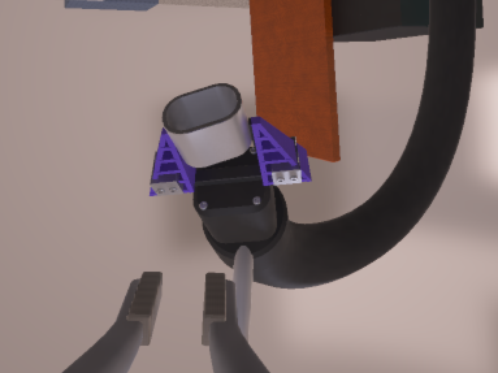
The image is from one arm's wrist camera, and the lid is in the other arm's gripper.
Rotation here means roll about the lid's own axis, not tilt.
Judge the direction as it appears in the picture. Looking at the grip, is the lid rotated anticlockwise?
Yes

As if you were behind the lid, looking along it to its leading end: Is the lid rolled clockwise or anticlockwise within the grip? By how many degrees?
Clockwise, 13°

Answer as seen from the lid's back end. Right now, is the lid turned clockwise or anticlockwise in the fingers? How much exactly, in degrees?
Clockwise, 13°
